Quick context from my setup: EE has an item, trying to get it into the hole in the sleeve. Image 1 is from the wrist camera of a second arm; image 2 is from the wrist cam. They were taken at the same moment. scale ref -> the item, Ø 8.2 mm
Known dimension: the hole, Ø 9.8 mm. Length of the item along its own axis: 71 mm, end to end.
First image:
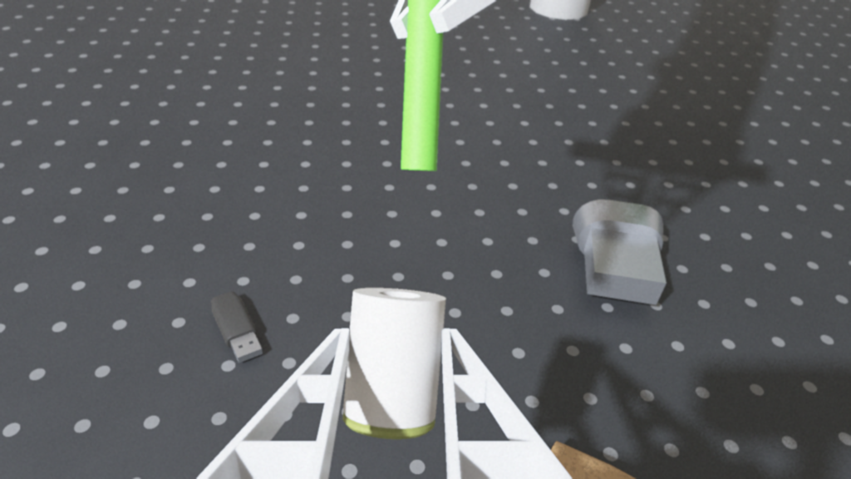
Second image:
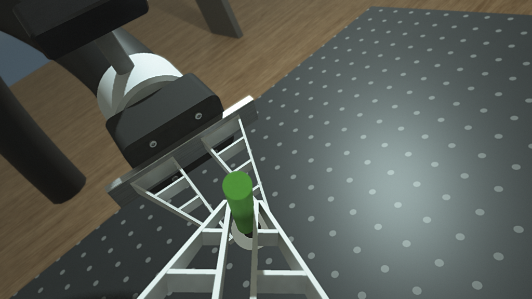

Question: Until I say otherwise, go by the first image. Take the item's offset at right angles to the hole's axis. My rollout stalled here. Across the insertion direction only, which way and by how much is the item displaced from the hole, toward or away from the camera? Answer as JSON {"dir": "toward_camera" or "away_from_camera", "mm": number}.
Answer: {"dir": "toward_camera", "mm": 1.3}
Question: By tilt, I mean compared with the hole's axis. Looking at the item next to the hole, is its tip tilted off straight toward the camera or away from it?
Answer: Its tip is tilted off away from the camera.
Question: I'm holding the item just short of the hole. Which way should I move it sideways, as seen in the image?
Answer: Left.
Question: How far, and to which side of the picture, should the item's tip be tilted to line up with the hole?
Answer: 2.4° to the left
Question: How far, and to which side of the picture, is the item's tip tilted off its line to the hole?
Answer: 2.4° to the right
